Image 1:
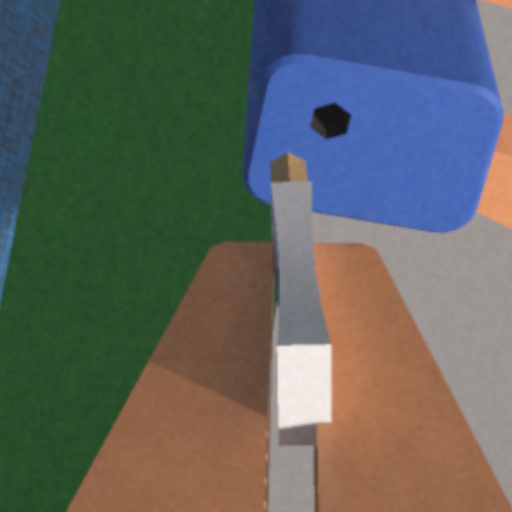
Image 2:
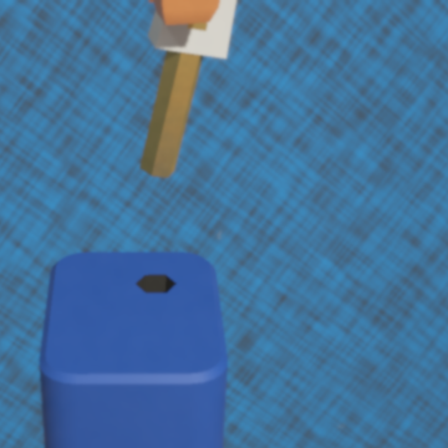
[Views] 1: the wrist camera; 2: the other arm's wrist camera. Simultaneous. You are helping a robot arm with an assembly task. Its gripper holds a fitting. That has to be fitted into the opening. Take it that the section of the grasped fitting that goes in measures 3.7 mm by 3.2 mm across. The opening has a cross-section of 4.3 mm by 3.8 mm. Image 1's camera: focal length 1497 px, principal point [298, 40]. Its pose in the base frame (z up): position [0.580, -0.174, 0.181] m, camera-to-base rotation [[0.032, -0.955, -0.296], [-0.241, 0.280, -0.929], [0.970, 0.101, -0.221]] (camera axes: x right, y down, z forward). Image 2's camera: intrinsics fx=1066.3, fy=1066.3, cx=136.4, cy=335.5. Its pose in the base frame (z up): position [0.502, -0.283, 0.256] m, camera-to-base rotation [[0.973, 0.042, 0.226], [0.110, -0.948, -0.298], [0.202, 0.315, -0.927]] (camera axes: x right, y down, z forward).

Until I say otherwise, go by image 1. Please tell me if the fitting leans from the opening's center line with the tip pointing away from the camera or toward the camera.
away

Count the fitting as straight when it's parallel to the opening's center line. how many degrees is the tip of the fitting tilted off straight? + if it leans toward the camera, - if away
-12°

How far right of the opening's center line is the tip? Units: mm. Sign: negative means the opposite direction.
-4

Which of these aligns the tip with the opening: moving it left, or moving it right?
right

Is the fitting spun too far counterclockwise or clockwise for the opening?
Counterclockwise

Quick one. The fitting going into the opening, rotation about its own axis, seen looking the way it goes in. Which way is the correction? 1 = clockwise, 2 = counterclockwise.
1

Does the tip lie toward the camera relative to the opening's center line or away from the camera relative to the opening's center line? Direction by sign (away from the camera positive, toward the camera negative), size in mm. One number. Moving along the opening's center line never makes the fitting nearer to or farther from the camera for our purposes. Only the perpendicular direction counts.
-1

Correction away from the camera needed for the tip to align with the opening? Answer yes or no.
yes

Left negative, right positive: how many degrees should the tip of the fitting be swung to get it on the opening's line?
2°

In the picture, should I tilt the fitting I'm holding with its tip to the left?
No
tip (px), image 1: [287, 170]
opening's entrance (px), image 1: [330, 121]
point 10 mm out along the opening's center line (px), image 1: [332, 174]
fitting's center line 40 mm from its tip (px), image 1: [302, 369]
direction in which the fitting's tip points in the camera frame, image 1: [-0.03, -0.25, 0.97]
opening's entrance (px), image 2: [155, 283]
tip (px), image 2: [156, 170]
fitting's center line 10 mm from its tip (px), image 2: [179, 76]
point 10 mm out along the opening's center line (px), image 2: [156, 196]
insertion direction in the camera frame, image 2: [0.00, 0.84, 0.54]
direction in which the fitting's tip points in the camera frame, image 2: [-0.21, 0.82, 0.53]
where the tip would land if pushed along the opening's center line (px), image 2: [155, 263]
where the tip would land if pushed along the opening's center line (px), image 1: [288, 113]
